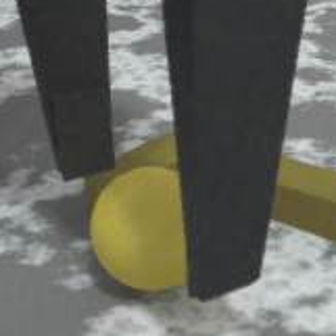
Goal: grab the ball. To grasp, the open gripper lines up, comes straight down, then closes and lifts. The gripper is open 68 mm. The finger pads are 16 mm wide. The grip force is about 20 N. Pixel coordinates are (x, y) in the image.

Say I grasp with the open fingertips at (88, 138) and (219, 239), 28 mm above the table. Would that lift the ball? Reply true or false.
false
